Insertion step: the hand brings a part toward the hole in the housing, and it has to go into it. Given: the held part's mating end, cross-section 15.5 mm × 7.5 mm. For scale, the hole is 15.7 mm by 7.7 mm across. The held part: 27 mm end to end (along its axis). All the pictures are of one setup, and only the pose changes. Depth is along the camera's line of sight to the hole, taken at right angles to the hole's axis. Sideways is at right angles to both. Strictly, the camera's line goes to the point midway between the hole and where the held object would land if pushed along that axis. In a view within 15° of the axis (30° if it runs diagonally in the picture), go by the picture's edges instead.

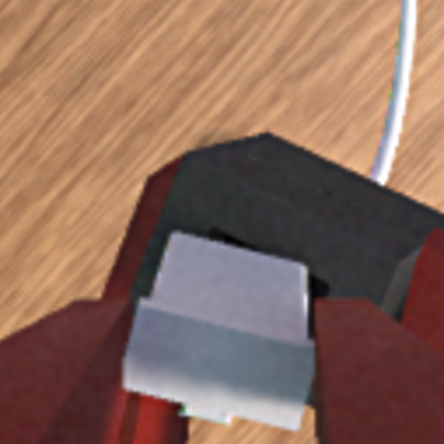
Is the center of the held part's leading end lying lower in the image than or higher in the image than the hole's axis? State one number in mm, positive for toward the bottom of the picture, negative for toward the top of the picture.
-2
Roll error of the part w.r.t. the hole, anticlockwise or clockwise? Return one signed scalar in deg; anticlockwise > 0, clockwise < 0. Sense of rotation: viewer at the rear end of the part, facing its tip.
7
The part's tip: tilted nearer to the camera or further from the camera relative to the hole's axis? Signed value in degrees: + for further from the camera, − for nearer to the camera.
13
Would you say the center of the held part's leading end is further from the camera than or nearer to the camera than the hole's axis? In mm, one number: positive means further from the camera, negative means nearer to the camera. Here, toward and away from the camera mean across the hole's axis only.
1
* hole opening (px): (258, 285)
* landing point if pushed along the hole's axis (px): (240, 273)
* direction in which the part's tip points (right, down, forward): [-0.01, -0.14, 0.99]

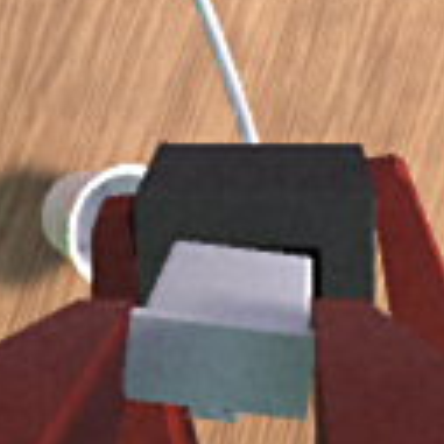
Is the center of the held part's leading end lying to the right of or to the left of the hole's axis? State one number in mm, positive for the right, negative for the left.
-2
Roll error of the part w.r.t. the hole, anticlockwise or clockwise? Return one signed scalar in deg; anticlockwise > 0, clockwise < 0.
-7
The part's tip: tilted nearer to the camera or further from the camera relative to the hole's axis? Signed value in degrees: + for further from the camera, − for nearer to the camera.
0
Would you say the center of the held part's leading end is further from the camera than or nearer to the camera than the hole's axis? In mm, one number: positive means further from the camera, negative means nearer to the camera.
-2
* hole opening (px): (255, 277)
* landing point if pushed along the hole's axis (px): (242, 259)
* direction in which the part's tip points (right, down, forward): [0.02, -0.13, 0.99]

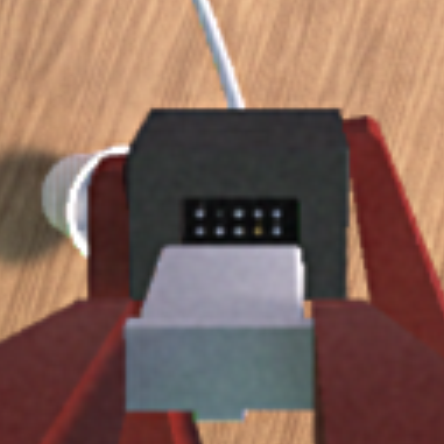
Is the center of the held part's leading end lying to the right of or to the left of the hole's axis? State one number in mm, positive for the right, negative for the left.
0
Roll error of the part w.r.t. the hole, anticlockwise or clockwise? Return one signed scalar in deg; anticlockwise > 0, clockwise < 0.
0
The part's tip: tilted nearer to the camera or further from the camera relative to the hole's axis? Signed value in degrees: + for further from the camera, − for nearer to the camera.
0
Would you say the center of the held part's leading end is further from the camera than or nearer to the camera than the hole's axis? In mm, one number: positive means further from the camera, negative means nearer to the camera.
0
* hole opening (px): (238, 226)
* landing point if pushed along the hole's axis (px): (238, 226)
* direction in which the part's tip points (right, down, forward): [-0.01, -0.14, 0.99]

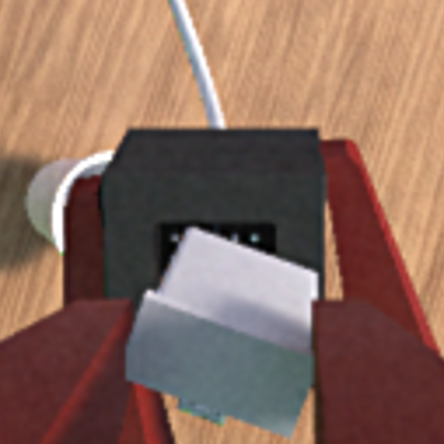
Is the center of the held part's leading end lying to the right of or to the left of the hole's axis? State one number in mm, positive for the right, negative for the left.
4
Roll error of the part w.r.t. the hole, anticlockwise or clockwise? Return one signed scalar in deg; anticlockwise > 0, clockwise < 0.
-20
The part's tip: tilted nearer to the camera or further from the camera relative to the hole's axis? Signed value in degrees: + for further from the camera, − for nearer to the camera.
0
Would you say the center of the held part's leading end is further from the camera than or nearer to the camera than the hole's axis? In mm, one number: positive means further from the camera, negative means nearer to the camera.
-3
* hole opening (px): (214, 251)
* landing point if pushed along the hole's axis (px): (246, 230)
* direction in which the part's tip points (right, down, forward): [0.04, -0.14, 0.99]

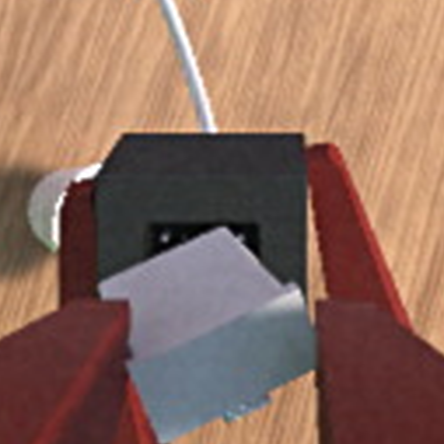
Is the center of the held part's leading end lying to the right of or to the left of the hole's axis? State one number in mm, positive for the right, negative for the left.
-2
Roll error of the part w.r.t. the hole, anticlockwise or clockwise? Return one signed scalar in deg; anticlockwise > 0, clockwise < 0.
21
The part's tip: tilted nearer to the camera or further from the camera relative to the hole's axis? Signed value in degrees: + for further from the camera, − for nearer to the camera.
5
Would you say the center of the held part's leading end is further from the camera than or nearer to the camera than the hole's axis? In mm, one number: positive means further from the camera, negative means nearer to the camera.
-4
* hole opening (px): (201, 250)
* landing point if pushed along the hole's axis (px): (192, 218)
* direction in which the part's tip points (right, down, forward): [-0.29, -0.12, 0.95]

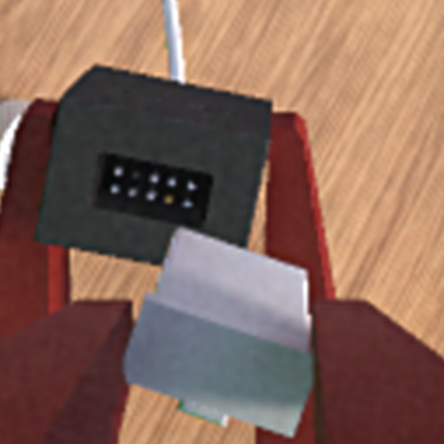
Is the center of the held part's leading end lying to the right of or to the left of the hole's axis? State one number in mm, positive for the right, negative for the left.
12
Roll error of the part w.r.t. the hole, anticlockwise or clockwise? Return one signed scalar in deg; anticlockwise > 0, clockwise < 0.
-8
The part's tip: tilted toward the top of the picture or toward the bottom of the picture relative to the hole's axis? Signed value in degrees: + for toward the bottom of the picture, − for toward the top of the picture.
0
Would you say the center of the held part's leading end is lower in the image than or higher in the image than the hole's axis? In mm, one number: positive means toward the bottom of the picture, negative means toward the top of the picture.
3
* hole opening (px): (151, 190)
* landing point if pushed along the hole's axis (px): (240, 213)
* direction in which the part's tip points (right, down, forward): [-0.01, -0.14, 0.99]
